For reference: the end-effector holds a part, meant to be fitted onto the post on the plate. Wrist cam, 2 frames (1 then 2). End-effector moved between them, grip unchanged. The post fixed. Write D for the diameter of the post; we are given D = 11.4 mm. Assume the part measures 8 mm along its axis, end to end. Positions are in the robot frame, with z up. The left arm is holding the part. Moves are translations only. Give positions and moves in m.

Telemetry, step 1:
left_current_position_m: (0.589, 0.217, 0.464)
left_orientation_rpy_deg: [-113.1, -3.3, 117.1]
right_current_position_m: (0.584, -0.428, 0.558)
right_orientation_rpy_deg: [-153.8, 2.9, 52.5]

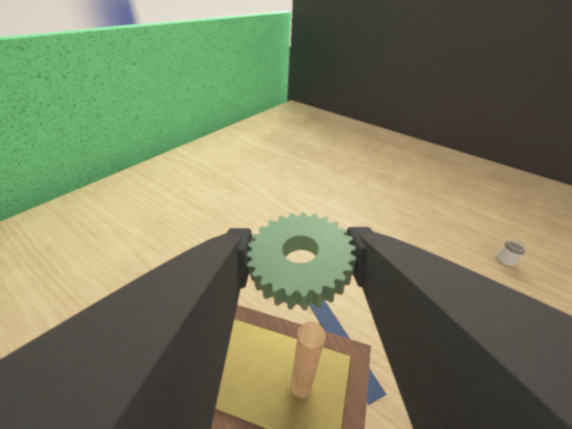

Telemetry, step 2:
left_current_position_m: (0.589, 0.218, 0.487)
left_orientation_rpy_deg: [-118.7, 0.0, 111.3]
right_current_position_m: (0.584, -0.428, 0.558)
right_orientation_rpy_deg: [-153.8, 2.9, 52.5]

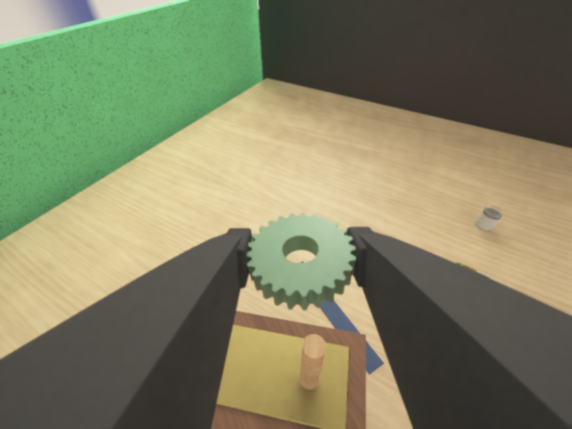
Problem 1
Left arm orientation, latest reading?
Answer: [-118.7, 0.0, 111.3]

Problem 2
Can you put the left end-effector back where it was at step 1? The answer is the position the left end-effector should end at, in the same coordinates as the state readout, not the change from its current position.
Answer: (0.589, 0.217, 0.464)
